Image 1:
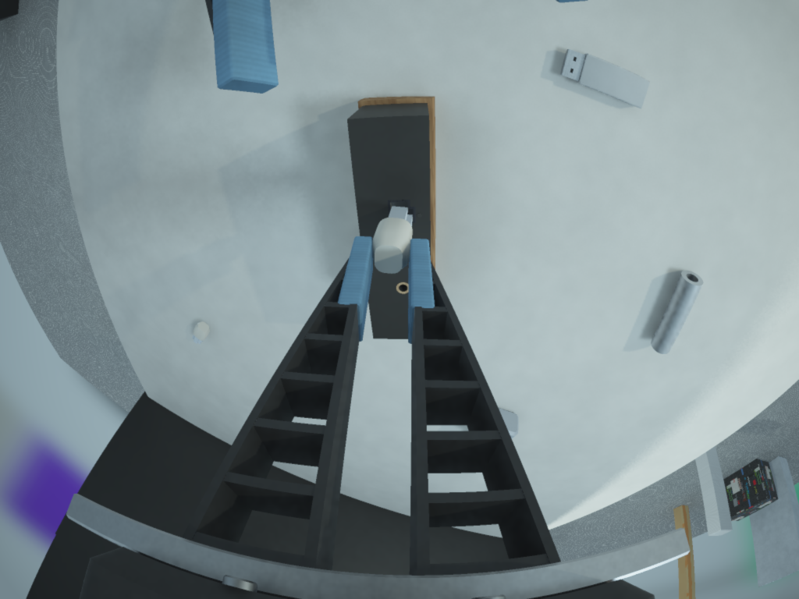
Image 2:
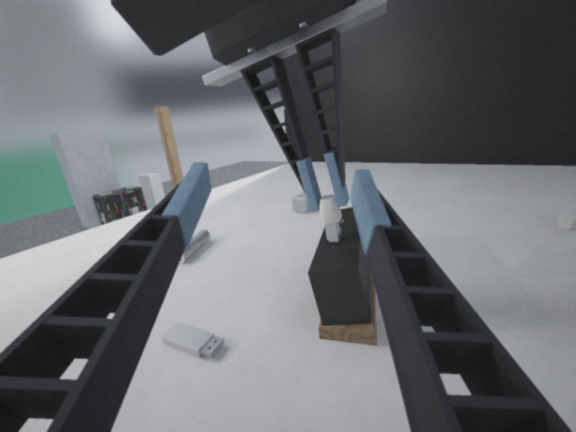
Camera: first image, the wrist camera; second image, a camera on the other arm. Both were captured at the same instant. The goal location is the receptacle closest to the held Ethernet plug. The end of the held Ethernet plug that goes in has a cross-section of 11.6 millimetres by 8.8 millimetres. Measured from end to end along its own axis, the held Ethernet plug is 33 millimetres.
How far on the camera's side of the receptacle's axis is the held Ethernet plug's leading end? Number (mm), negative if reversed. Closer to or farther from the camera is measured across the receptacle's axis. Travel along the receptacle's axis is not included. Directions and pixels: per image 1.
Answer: -1

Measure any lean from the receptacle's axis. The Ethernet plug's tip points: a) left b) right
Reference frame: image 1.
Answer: b

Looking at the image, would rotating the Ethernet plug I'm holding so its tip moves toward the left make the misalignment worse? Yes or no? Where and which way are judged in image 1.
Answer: No

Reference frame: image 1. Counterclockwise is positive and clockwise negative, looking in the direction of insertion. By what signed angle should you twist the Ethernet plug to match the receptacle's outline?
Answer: +5°
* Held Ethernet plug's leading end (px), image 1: [399, 218]
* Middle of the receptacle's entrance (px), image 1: [399, 215]
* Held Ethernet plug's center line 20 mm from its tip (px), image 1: [393, 241]
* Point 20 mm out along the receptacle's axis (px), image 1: [396, 237]
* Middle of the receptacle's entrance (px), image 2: [335, 240]
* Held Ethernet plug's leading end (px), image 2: [335, 238]
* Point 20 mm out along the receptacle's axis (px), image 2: [329, 216]
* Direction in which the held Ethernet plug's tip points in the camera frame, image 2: [0.21, 0.93, 0.30]
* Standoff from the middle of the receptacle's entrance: 1 mm
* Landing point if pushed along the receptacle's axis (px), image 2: [335, 240]
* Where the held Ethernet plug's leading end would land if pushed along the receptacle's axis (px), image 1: [399, 217]

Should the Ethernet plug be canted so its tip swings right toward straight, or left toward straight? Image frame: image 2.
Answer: Right

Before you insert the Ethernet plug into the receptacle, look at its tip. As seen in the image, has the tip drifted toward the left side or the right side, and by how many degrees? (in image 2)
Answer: The left side, 3 degrees

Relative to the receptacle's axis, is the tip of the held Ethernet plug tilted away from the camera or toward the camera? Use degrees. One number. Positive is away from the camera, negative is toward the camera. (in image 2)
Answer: 1
